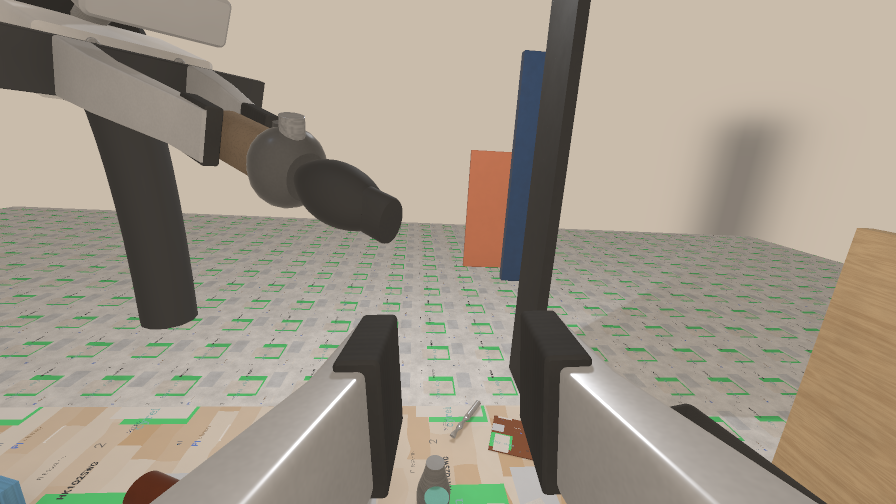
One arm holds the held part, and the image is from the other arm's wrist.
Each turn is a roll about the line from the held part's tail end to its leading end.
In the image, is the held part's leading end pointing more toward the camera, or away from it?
Toward
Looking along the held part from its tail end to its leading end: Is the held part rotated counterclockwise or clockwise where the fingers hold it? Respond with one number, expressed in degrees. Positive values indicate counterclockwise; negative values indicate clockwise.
-11.2
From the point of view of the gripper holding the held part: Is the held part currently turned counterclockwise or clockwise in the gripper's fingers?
Clockwise
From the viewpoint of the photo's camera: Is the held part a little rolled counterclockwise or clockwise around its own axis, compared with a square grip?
Counterclockwise
